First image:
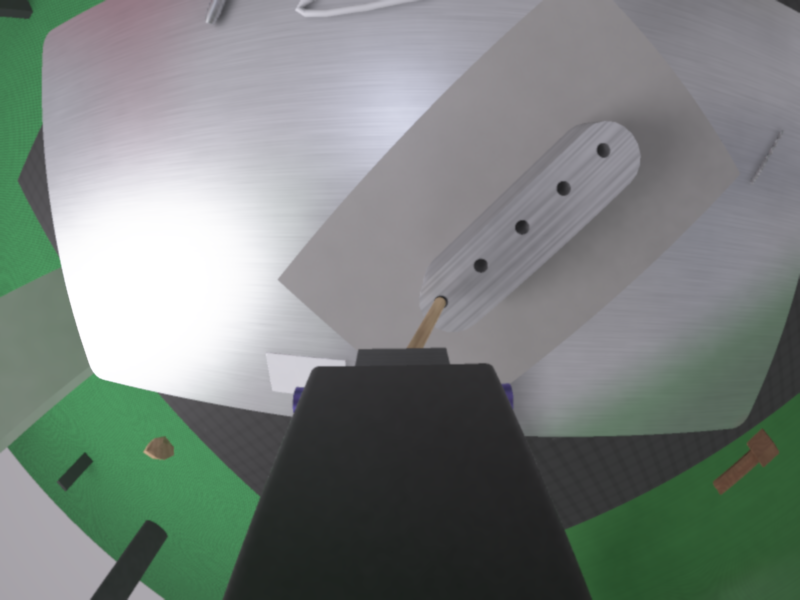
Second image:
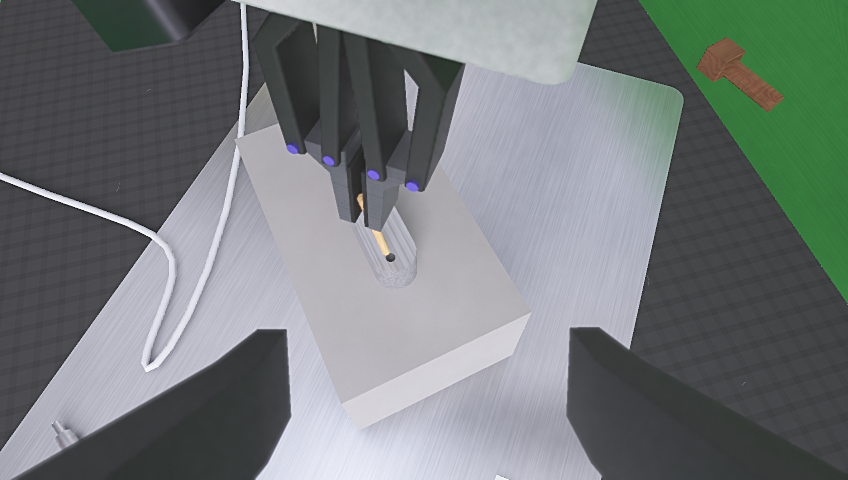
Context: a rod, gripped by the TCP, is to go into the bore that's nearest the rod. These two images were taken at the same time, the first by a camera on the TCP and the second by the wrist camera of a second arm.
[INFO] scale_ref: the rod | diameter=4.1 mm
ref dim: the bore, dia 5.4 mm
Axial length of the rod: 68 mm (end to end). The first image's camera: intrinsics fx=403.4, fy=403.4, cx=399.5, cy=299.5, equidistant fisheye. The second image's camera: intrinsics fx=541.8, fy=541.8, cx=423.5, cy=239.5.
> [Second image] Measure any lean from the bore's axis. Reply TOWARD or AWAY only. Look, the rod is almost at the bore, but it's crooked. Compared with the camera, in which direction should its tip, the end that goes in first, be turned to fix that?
TOWARD
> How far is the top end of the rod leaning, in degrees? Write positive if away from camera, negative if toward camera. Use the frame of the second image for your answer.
-7°
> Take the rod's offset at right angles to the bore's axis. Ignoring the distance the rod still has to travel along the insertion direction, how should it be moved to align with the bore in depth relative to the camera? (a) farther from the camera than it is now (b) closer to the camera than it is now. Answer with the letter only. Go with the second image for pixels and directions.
b
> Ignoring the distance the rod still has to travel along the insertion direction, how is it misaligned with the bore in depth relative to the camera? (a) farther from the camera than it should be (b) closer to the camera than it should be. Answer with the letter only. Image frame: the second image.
a
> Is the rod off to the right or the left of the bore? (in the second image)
It's off to the left.
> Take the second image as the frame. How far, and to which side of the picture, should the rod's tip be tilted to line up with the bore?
5° to the left
